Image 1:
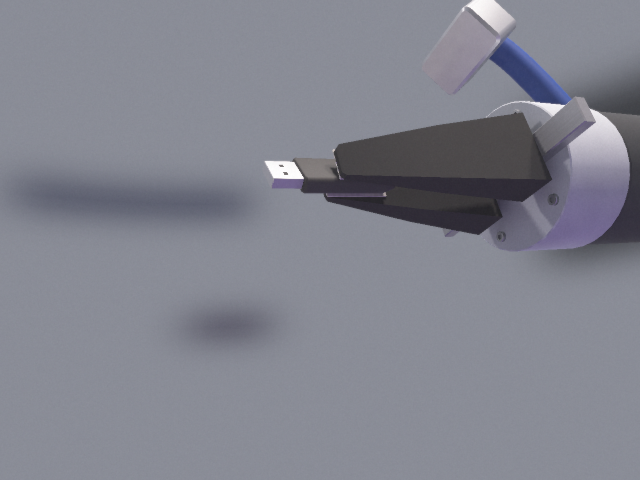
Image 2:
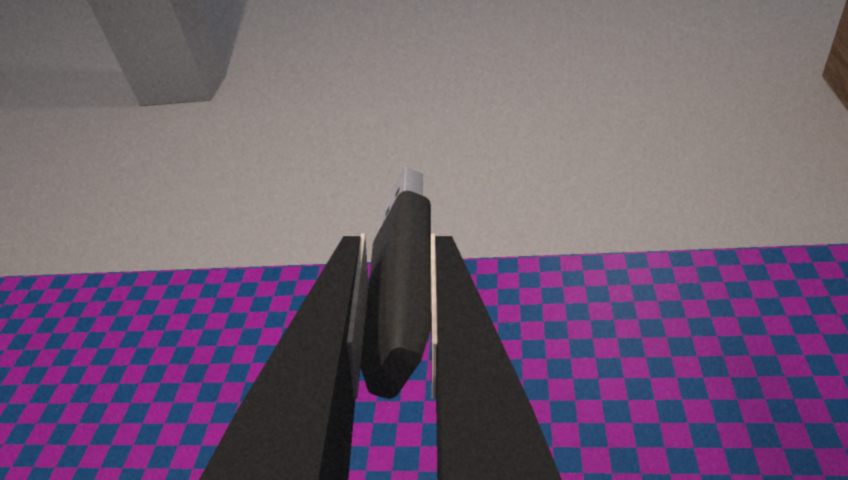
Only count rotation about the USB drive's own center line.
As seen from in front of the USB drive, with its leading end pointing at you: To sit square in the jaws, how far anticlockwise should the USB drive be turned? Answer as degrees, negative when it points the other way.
-25
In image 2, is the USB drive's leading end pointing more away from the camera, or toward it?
away
